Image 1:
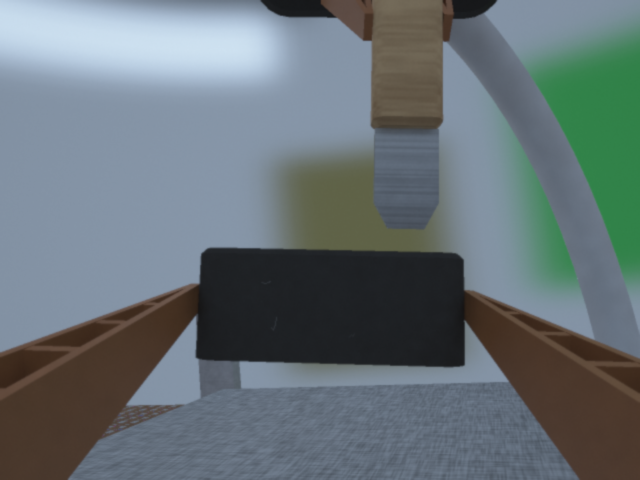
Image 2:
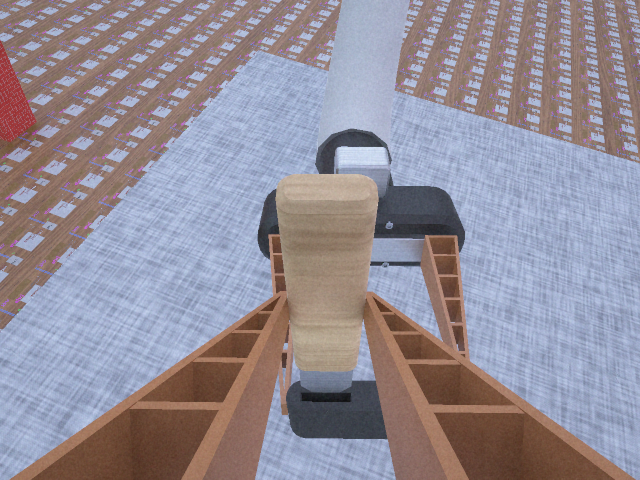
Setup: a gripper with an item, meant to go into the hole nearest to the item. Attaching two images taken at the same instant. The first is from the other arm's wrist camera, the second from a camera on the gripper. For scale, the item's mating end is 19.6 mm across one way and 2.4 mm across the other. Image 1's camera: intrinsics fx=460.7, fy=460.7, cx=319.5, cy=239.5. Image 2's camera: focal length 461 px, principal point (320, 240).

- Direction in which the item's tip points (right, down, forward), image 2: [0.01, 0.63, 0.78]
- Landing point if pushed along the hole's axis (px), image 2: (326, 397)
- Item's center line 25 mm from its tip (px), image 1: (406, 148)
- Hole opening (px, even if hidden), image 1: (405, 253)
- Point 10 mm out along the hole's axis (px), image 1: (406, 220)
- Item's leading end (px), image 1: (405, 228)
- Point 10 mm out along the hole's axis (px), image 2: (326, 387)
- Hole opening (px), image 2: (326, 397)
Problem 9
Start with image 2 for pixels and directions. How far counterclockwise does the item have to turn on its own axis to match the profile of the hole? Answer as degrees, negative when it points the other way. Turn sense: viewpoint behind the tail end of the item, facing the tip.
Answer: 0
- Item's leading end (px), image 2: (326, 390)
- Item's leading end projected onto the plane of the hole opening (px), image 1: (405, 253)
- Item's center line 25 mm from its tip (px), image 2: (326, 364)
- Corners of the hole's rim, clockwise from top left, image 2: (301, 392), (351, 392), (351, 401), (300, 401)
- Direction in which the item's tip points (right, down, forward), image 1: [-0.02, 0.99, -0.12]
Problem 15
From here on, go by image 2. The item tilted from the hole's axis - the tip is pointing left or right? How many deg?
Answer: 0°
